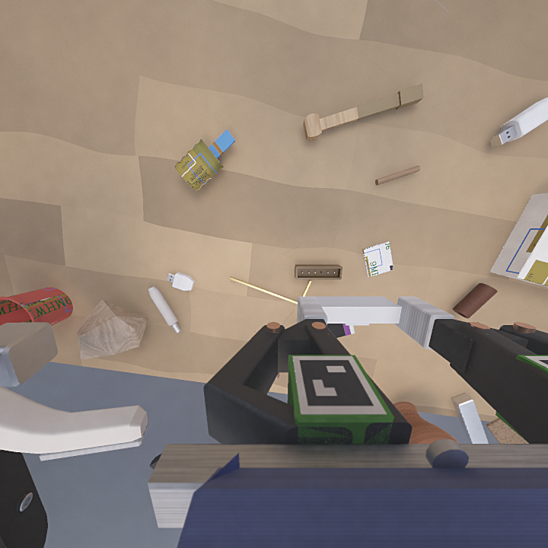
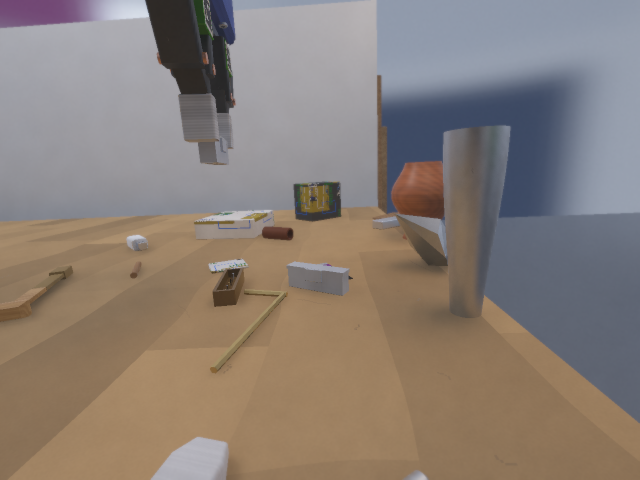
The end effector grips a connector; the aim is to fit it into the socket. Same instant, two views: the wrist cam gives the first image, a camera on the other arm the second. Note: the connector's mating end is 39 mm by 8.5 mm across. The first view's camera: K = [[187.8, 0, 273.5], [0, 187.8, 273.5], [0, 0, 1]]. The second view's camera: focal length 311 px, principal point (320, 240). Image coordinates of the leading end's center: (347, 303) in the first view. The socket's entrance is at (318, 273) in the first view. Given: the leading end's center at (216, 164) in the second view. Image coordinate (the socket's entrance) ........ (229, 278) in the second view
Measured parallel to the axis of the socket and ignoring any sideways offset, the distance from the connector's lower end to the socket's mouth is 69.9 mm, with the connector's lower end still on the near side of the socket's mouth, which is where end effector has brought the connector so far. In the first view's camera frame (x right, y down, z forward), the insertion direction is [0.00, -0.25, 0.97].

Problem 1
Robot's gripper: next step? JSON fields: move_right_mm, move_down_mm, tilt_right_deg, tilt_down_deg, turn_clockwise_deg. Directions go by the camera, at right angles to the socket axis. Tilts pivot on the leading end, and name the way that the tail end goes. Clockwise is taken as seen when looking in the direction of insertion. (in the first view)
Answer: {"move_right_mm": 0.0, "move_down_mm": 0.0, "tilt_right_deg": 0, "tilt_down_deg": 0, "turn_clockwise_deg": 0}
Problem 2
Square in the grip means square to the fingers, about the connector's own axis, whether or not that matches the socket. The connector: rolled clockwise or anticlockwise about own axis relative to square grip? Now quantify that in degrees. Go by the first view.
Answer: 0°
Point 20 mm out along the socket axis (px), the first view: (324, 279)
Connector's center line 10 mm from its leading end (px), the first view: (355, 311)
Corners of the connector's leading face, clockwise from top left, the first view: (313, 296), (383, 296), (381, 310), (312, 310)
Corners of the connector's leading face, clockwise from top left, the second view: (200, 163), (217, 162), (229, 164), (215, 165)
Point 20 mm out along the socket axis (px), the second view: (225, 247)
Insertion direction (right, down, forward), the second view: [0.05, 0.98, 0.21]
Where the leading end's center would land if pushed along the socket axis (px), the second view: (229, 278)
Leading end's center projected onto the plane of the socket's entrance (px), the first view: (318, 273)
